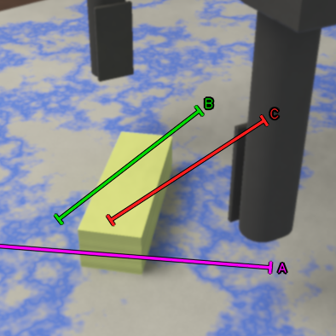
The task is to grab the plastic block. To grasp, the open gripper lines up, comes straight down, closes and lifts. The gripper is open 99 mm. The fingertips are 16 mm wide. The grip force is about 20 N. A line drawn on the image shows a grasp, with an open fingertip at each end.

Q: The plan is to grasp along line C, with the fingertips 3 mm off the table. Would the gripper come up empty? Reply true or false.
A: true
